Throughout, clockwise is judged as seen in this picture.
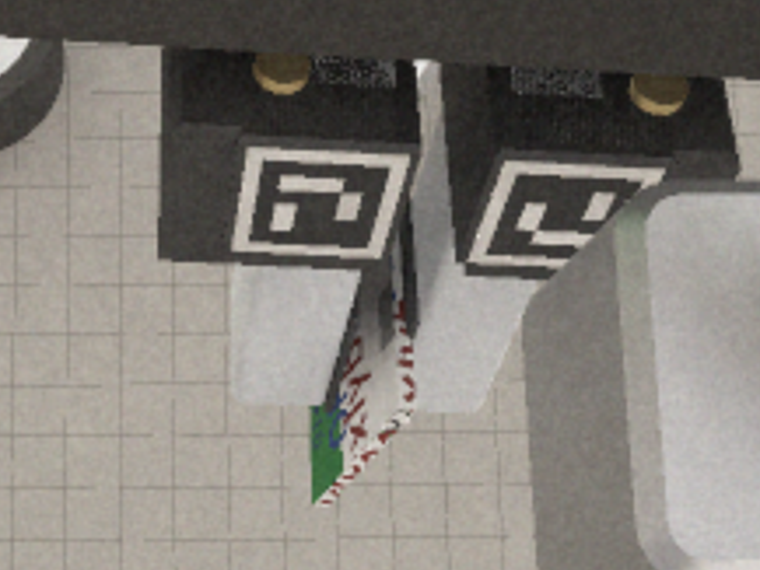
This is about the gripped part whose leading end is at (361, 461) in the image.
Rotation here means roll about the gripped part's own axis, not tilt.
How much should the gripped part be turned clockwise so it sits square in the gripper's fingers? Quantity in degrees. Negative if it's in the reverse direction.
-16

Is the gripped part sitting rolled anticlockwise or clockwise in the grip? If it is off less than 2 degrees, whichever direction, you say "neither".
Clockwise
